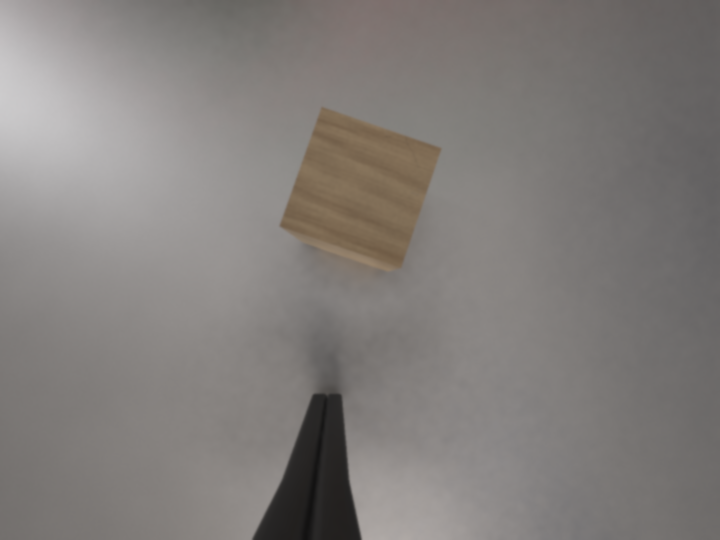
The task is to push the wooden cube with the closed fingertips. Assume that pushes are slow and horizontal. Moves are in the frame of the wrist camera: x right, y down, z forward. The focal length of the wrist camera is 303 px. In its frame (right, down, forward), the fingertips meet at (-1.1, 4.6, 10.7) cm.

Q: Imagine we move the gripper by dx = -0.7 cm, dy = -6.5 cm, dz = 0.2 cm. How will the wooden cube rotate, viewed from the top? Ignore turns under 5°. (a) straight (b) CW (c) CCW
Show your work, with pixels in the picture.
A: The push goes from (327, 399) to (309, 216).
In the picture, it goes mostly up.
The center of mass is at (360, 203). Projected to the push's height, it's at (359, 211).
The push's line passes left of the center of mass.
Pushing up, left of the center of mass, turns it clockwise.
Answer: b
